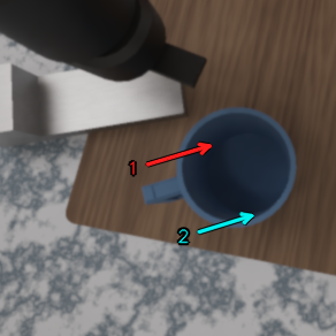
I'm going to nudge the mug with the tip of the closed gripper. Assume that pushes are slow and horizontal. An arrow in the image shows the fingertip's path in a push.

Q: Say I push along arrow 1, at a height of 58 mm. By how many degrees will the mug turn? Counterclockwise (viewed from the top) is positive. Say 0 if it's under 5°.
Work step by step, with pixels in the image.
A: The push goes from [147, 164] to [209, 146].
In the image, it goes mostly right.
The center of mass is at [236, 172].
The push's line passes above the center of mass.
Pushing right, above the center of mass, turns it clockwise.
Answer: -24
